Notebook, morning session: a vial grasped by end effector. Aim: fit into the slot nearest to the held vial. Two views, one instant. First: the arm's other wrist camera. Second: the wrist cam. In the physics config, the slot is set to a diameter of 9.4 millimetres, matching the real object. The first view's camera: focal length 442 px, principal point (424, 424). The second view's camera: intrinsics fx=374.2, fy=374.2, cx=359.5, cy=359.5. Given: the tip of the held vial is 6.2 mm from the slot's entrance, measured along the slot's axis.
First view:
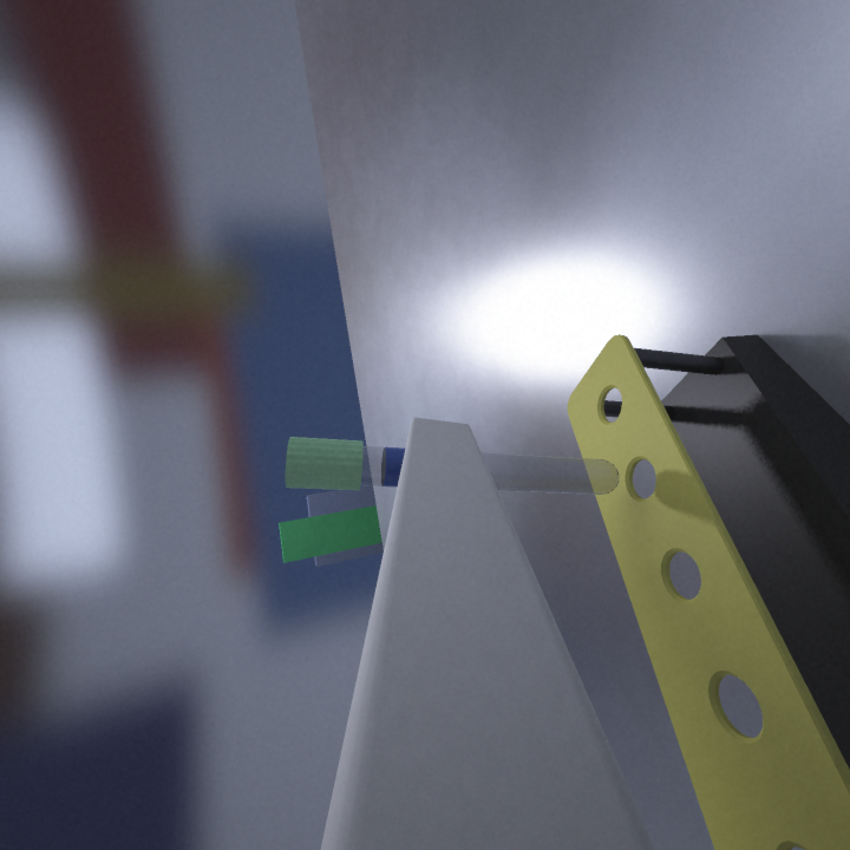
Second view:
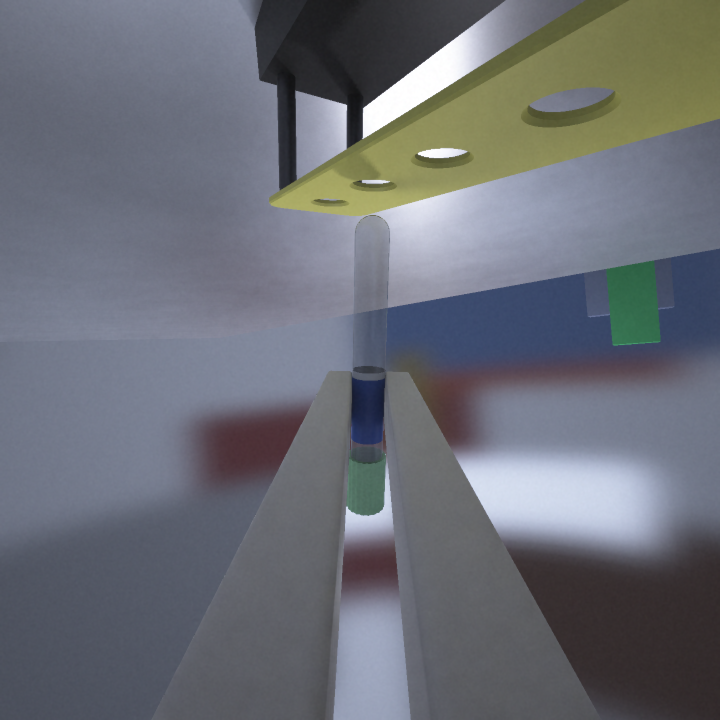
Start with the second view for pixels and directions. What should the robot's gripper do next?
It's lined up and straight, so slide it straight in.
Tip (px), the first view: (615, 477)
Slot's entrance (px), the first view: (639, 478)
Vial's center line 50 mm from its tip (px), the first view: (405, 467)
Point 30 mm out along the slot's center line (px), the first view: (521, 473)
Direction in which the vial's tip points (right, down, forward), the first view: [0.98, 0.07, 0.20]
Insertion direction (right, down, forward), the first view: [0.98, 0.07, 0.20]
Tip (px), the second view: (372, 215)
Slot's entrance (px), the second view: (373, 186)
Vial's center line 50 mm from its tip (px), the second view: (367, 420)
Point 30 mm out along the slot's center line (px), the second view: (369, 318)
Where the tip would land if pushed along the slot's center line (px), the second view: (373, 186)
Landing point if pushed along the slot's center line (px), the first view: (639, 478)
